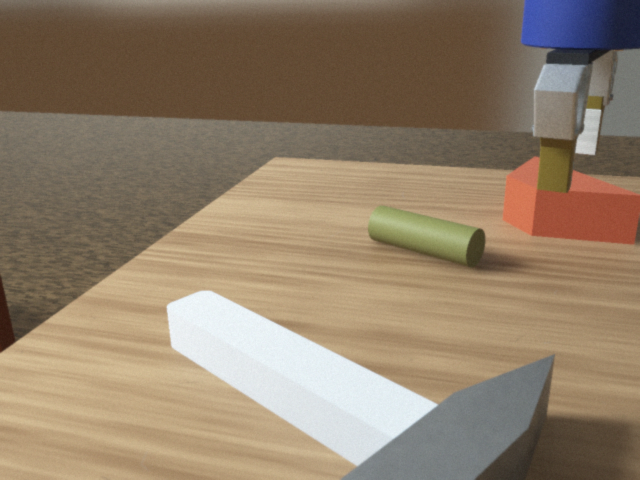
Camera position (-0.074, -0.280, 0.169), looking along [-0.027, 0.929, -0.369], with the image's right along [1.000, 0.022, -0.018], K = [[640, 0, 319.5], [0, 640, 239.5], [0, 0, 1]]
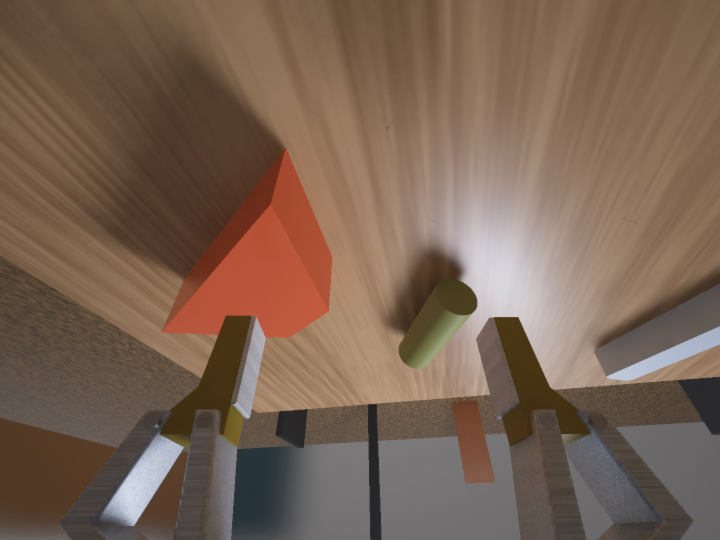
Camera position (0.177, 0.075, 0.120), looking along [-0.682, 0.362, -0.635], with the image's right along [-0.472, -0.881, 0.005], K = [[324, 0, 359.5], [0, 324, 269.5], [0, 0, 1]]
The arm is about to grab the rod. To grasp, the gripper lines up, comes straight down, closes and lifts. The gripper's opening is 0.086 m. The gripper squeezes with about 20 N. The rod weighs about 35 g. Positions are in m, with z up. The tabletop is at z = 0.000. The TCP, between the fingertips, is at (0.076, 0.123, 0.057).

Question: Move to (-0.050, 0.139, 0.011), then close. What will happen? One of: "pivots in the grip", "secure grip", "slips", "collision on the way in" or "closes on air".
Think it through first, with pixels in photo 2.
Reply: Open fingertips: (369, 350) and (481, 350)
Their height above the table: 0.011 m
Way in: clear.
The fingers overlap it by 0.015 m from their tips.
Width at the pads: 0.026 m
Once gripped, the pads press on it head-on.
Weight: about 35 g
Center of mass: (432, 328), 0.036 m horizontally from the middle of where it's gripped
The pads can hold that.
Answer: secure grip
